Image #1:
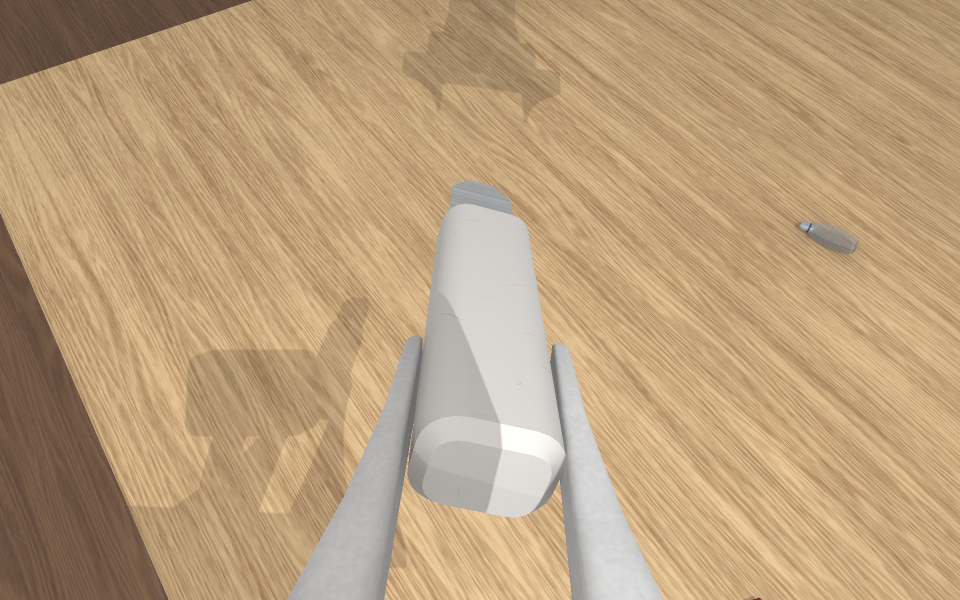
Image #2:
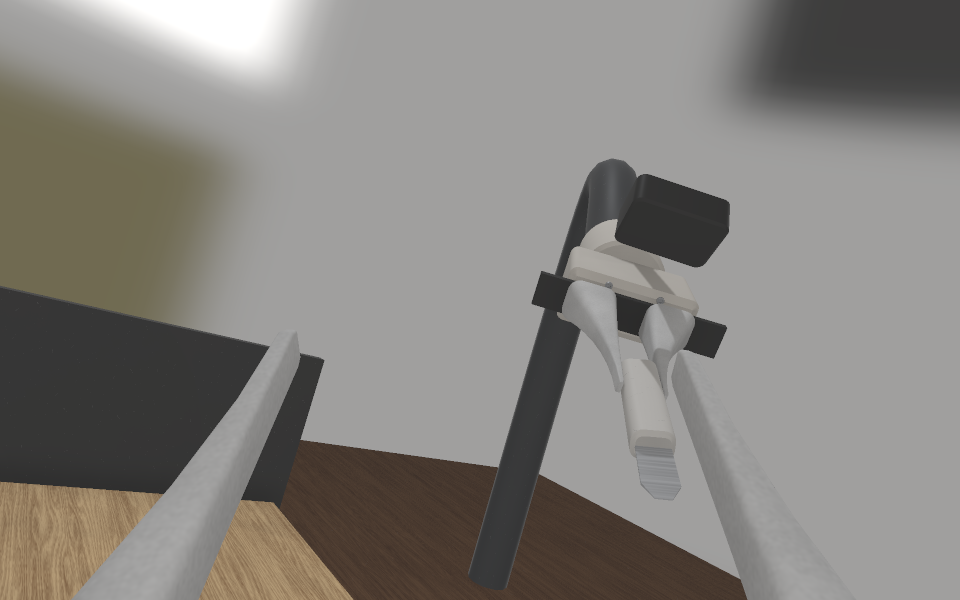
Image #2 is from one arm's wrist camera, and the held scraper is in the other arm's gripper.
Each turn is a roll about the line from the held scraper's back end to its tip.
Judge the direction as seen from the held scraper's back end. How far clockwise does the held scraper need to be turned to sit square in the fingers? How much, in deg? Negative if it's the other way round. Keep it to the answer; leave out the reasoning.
-13

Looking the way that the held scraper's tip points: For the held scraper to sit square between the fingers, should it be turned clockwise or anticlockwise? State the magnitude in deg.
13 degrees anticlockwise

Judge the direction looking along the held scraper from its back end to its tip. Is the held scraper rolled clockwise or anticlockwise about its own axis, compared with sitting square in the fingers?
clockwise
